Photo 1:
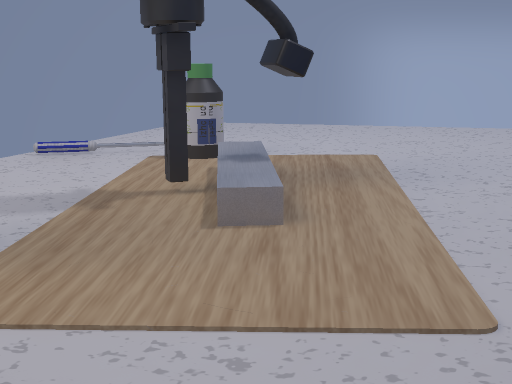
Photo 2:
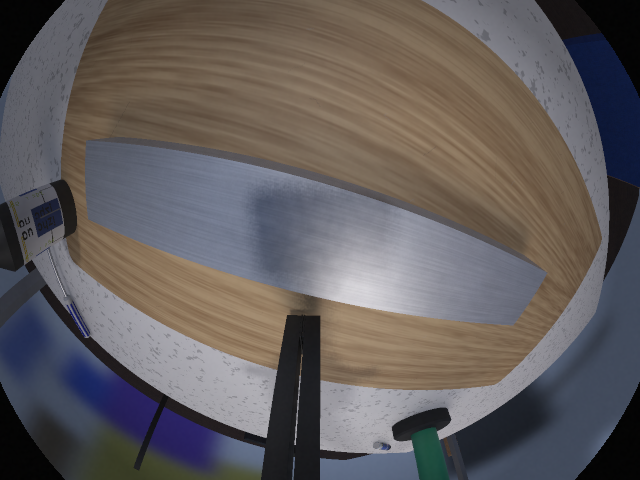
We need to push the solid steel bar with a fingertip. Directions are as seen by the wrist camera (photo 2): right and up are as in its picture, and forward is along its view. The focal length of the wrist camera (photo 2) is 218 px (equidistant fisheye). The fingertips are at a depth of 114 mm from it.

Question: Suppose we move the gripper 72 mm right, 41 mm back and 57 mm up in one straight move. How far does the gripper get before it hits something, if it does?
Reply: About 30 mm

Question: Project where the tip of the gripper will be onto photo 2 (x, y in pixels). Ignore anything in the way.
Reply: (474, 214)

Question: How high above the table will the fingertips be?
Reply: 23 mm
